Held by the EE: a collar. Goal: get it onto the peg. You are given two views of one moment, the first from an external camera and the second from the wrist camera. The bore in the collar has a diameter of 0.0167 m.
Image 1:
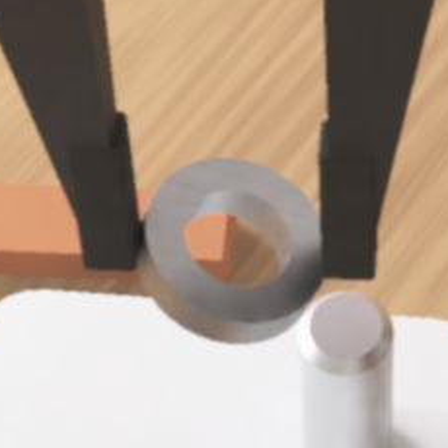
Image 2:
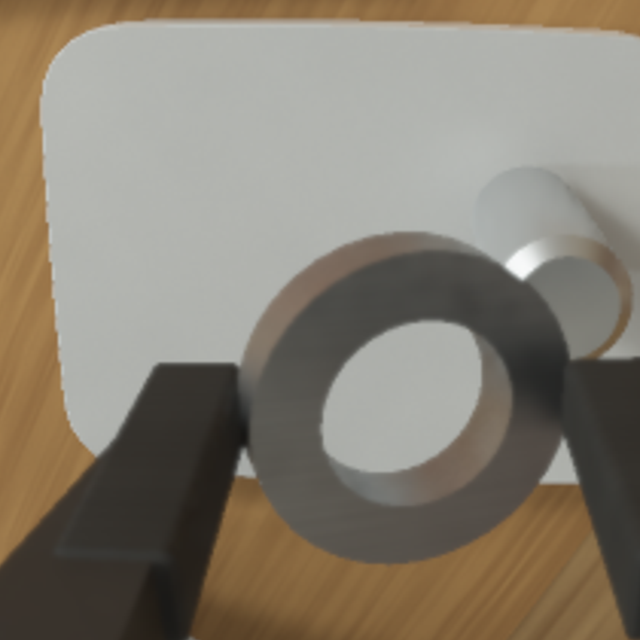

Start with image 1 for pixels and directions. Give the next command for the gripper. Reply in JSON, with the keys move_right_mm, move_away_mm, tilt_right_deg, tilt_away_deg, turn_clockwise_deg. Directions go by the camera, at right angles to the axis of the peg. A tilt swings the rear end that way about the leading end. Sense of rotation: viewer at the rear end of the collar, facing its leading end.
{"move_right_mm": 17.9, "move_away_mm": -1.6, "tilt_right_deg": -19, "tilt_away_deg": 1, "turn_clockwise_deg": 0}
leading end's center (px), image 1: [226, 260]
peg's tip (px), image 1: [345, 326]
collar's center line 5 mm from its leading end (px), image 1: [235, 242]
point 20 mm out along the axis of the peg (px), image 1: [344, 253]
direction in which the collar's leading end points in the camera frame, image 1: [-0.34, 0.70, 0.63]
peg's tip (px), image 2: [566, 309]
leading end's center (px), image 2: [394, 387]
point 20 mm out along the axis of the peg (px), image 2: [601, 388]
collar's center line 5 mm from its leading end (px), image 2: [413, 410]
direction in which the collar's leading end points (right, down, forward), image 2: [-0.32, -0.28, 0.90]
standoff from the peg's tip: 17.7 mm
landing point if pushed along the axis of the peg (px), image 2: [395, 317]
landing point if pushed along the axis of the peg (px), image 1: [231, 325]
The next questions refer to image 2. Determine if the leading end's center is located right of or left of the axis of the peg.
left
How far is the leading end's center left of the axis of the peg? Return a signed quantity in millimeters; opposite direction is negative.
17.6
